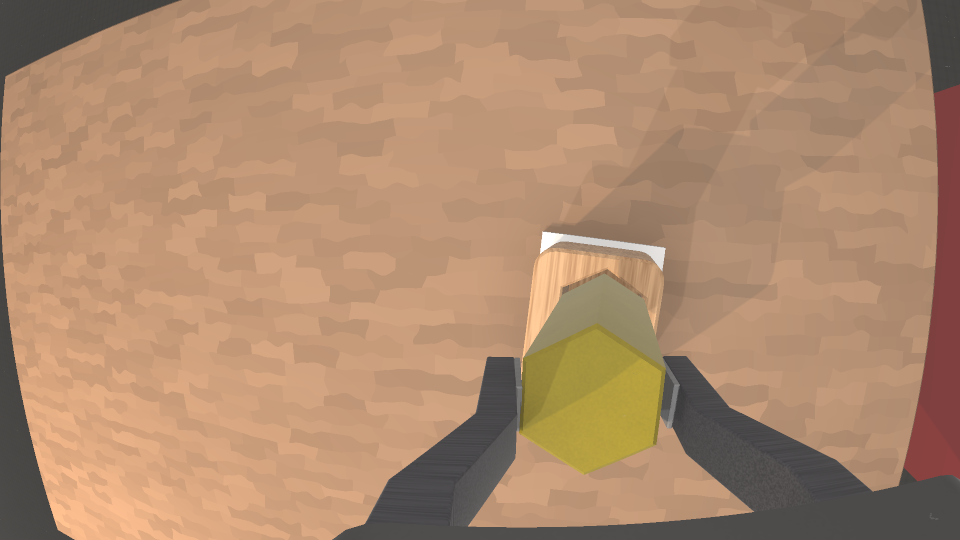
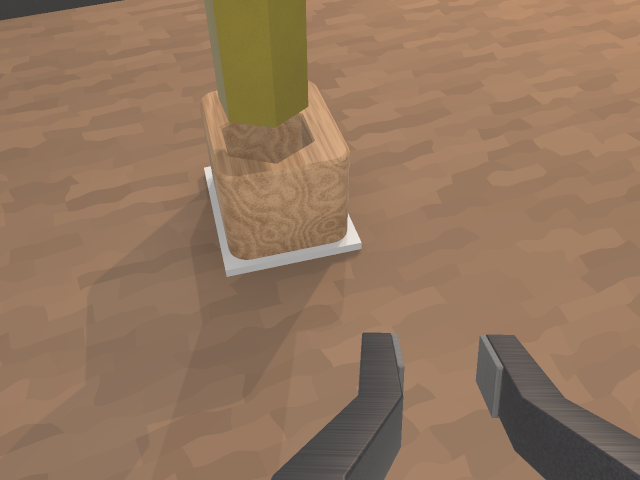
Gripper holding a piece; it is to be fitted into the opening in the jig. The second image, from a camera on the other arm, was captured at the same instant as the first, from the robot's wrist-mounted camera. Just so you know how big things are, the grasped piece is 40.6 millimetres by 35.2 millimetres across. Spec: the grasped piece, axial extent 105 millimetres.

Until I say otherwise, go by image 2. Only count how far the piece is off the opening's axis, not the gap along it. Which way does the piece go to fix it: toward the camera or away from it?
Away from the camera, 2 mm.
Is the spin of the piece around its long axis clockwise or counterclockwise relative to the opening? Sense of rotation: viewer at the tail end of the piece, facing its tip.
Counterclockwise
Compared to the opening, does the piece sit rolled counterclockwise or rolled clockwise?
Counterclockwise
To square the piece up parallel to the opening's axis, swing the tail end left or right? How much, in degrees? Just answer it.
0.3 degrees left
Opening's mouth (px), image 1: (600, 317)
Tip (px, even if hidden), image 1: (601, 319)
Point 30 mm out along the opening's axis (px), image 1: (599, 331)
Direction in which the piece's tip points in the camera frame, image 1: [0.24, -0.11, 0.96]
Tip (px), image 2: (263, 104)
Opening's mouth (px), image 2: (266, 133)
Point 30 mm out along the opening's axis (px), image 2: (260, 75)
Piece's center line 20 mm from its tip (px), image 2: (259, 62)
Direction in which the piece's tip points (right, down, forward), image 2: [0.01, 0.70, 0.71]
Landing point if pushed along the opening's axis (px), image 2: (266, 136)
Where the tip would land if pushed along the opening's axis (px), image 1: (602, 312)
